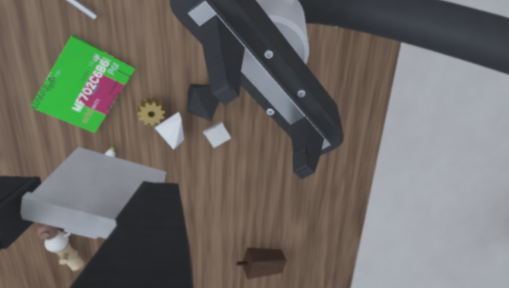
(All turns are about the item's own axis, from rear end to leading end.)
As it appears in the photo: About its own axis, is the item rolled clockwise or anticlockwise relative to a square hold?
clockwise
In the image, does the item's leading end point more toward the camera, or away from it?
away
